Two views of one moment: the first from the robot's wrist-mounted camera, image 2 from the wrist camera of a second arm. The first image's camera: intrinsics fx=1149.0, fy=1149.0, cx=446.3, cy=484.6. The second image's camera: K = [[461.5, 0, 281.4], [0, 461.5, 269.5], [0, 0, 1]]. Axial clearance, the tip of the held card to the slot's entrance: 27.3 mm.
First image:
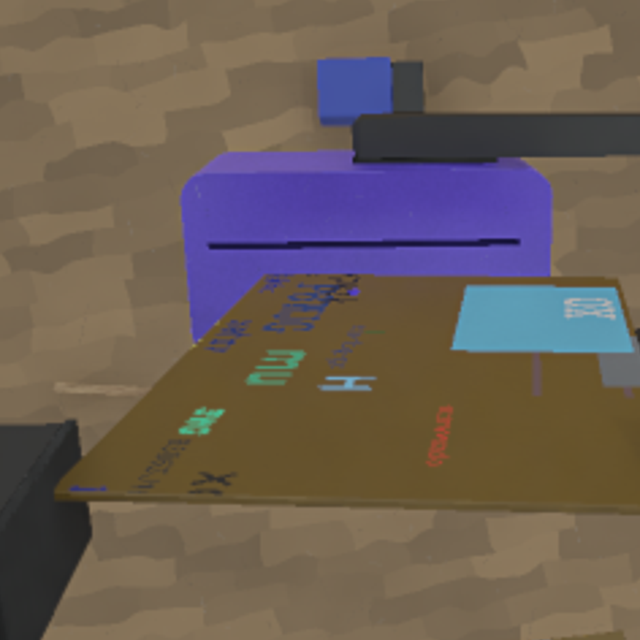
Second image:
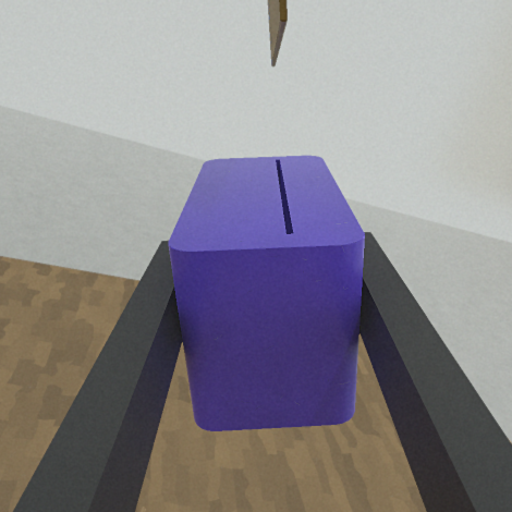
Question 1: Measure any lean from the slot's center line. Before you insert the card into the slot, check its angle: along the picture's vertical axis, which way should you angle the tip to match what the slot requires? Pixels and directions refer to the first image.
Down
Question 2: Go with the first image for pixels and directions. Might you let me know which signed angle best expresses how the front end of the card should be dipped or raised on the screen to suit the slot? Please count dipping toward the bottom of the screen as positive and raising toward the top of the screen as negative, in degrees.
+1.5°
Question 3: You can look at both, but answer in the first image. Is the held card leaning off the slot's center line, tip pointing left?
No
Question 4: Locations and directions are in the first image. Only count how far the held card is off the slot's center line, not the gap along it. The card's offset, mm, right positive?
11.3 mm
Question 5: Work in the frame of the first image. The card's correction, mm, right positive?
-11.3 mm
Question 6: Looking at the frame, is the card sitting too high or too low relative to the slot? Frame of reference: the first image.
Too low
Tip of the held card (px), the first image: (439, 277)
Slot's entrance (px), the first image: (365, 244)
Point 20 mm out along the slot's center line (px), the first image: (365, 265)
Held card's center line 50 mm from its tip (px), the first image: (406, 375)
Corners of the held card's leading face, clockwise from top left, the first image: (274, 273), (608, 277), (608, 282), (274, 278)
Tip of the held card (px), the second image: (277, 51)
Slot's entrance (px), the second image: (282, 187)
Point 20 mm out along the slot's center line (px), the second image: (279, 90)
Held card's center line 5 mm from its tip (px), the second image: (275, 18)
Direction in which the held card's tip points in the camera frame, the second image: [0.06, 0.95, 0.32]
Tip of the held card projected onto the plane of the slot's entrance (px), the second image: (281, 204)
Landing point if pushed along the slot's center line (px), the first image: (430, 247)
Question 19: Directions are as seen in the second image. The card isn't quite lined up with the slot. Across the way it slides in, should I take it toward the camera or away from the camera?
away
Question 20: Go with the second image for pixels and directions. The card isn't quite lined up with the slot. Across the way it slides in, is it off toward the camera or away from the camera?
toward
